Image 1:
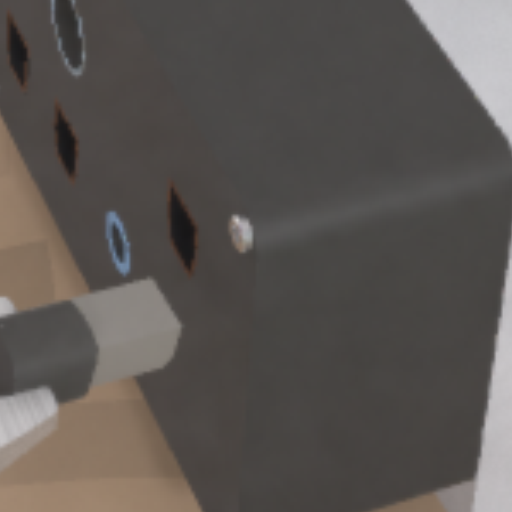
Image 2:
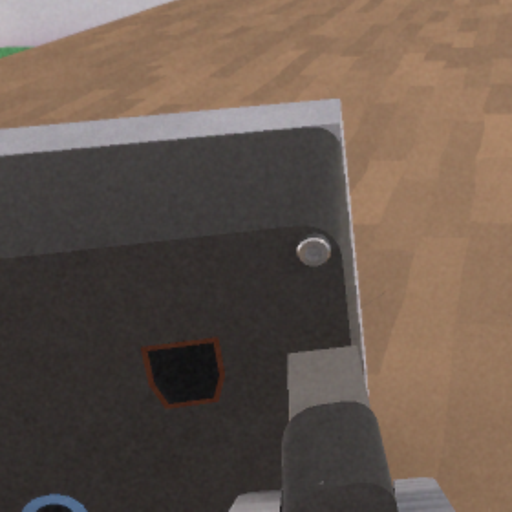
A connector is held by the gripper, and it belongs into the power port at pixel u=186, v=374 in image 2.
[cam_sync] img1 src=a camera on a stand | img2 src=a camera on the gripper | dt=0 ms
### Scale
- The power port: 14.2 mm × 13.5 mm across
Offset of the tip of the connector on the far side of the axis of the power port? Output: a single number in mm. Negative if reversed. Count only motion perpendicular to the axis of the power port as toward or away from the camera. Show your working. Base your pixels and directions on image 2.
Image 2: tip at [322, 382], power port at [186, 374]
Image 1: tip at [160, 326], power port at [181, 231]
Let g be the gap along the axis, d the offset away from image 2's camera, and s the offset to the right in image 2
s ≈ 26.7 mm
In image 2 it looks -3.0 mm out along the axis: 0.68 g + 0.73 d - 0.09 s = -3.0
In image 1 it looks 8.2 mm out along the axis: 0.96 g + 0.26 d - 0.14 s = 8.2
Solving: g = 16.9 mm, d = -16.6 mm
Final answer: -16.6
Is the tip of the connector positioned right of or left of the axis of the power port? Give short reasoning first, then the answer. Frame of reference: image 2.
Tip at [322, 382], power port at [186, 374]
Gap along the axis ≈ 16.9 mm
Pushed straight in, it lands at [325, 322]
Its miss has a component of 127.5 px right
Scale that way ≈ 4.78 px/mm
Offset = 127.5 / 4.78 = 26.7 mm
Final answer: right
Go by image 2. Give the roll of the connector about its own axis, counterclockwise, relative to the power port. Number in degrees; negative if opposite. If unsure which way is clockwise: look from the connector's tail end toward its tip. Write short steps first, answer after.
Across its tip, its midline runs from [288, 386] to [356, 377]
Matched to the power port, that would run from [288, 389] to [356, 374]
So it's rolled about 5° clockwise
Final answer: -5
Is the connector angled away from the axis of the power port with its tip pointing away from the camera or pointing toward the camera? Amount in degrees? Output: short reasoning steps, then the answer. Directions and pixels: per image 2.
If it were straight, the connector would be seen about 43° from end-on
It's seen about 34° from end-on
Its tail end leans 43 - 34 = 9° toward the camera, so its tip points away from the camera
Final answer: away, 9°
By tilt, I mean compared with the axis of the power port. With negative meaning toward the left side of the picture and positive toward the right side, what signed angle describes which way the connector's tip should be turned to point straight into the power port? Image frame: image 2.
+4°
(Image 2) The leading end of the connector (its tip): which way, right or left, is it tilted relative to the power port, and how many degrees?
Left, 4°
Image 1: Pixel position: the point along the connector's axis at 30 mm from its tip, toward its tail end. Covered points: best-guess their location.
[18, 363]
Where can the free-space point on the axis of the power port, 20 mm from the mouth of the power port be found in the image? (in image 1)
[88, 256]
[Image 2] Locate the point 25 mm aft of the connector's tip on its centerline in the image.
[335, 486]
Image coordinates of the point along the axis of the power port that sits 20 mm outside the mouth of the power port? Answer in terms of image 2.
[159, 456]
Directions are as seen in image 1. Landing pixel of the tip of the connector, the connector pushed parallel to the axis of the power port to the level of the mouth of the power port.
[242, 303]
